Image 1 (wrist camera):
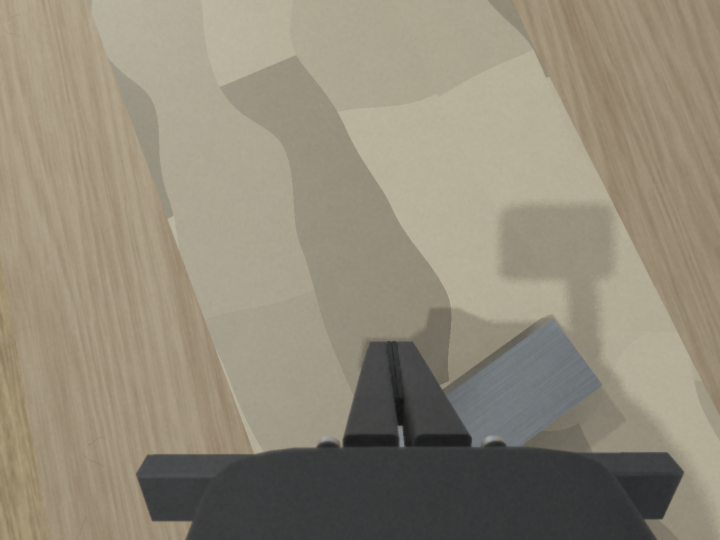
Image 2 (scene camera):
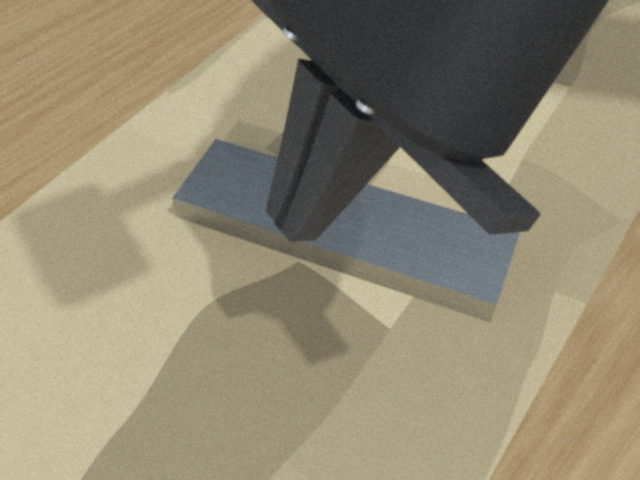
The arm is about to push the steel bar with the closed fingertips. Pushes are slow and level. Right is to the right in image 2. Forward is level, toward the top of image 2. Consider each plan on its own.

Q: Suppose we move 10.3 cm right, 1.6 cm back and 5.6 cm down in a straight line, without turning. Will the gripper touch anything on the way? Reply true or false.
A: false

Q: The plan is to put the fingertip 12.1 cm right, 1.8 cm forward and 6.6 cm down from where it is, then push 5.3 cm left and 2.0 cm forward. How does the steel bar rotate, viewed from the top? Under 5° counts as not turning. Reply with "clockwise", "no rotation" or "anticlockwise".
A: no rotation

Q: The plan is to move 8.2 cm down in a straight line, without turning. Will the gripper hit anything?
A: Yes.

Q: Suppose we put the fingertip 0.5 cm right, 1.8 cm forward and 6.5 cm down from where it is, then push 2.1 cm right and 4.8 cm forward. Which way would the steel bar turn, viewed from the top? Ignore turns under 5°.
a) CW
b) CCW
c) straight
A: b

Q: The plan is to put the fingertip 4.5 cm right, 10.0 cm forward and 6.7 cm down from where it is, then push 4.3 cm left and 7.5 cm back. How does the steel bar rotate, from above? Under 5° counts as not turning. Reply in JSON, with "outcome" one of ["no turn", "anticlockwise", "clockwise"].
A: {"outcome": "clockwise"}

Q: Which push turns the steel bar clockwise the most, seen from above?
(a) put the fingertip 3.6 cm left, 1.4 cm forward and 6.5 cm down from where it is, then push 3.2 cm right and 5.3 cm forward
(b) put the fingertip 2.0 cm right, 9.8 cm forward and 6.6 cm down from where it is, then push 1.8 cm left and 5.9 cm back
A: (a)
